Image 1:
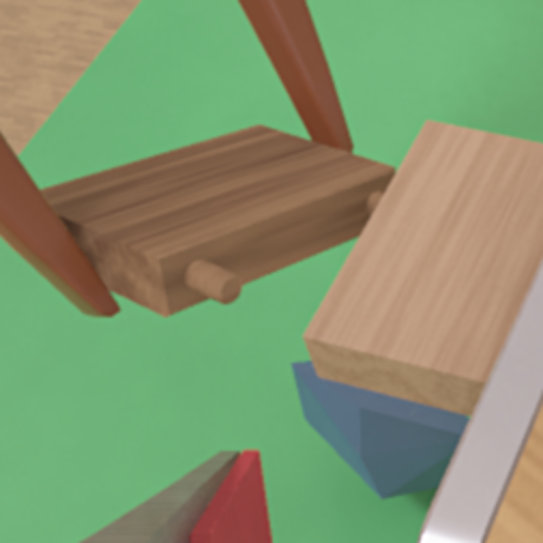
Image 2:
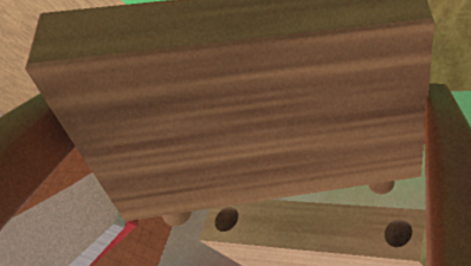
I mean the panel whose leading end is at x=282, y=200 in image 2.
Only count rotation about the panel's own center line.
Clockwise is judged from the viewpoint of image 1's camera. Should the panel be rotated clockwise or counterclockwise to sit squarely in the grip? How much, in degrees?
counterclockwise, 13 degrees
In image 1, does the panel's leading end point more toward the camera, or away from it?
toward
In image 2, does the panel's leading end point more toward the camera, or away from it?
away
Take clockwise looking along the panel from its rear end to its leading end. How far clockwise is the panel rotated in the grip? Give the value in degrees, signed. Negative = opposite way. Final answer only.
-13
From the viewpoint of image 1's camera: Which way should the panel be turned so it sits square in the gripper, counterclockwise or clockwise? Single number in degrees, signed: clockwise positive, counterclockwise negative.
-13
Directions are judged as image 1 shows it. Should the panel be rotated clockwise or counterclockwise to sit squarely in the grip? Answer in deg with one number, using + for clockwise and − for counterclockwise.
-13
